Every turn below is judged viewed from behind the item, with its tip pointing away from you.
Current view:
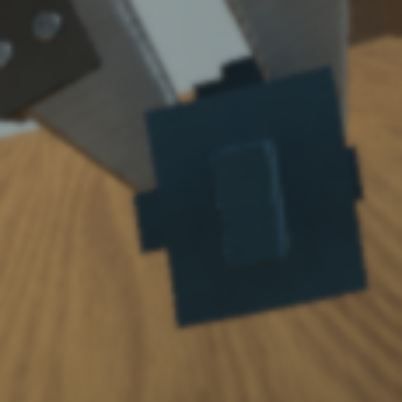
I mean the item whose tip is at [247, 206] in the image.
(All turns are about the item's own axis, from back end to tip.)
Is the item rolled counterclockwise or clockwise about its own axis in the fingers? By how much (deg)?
Counterclockwise, 16°
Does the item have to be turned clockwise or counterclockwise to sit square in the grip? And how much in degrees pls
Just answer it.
Clockwise, 16°
